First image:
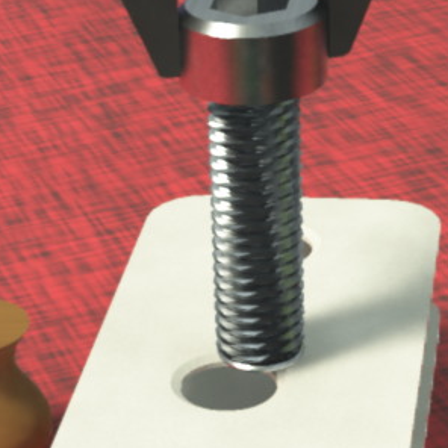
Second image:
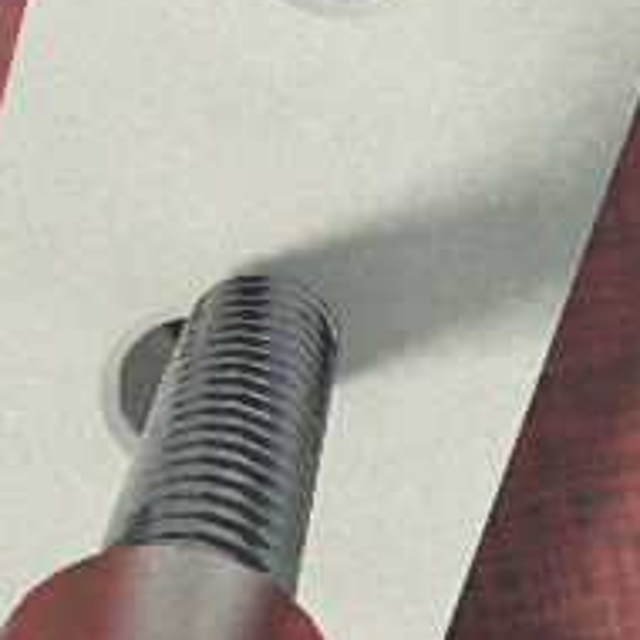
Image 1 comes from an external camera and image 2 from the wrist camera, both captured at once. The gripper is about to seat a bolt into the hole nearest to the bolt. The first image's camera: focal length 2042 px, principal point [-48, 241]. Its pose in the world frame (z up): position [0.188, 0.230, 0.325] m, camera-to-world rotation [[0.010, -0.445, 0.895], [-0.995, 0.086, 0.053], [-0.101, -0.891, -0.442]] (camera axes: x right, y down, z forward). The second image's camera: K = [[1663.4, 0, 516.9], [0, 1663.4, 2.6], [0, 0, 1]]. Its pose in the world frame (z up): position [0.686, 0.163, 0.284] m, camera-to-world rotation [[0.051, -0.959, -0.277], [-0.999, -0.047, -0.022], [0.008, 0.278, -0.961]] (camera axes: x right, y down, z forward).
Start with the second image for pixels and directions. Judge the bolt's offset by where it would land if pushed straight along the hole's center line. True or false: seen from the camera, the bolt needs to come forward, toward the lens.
False
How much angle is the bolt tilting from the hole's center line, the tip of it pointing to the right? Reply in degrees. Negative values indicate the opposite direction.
-1
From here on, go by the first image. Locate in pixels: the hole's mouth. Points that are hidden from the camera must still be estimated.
[228, 380]
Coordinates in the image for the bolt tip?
[260, 352]
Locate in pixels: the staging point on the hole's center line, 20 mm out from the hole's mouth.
[224, 300]
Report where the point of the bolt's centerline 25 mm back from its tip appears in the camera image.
[257, 252]
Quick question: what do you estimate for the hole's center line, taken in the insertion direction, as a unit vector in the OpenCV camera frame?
[0.10, 0.89, 0.44]
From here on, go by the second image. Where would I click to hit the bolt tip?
[262, 339]
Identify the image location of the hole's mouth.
[198, 397]
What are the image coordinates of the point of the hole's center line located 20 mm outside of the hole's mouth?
[168, 484]
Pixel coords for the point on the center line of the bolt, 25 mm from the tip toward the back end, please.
[233, 445]
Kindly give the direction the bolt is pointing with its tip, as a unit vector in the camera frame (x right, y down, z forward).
[-0.02, -0.28, 0.96]
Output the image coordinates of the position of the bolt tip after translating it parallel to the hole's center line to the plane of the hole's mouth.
[263, 335]
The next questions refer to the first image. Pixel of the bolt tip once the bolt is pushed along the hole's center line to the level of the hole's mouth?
[260, 356]
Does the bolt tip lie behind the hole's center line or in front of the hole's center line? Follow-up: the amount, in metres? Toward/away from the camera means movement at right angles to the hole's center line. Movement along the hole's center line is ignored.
0.0099 m behind
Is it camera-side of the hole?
No.
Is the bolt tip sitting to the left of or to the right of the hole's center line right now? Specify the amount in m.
0.0073 m right
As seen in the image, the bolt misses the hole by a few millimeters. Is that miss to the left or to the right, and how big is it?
To the right, 7.3 mm
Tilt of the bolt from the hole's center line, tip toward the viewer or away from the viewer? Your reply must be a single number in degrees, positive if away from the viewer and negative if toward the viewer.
0
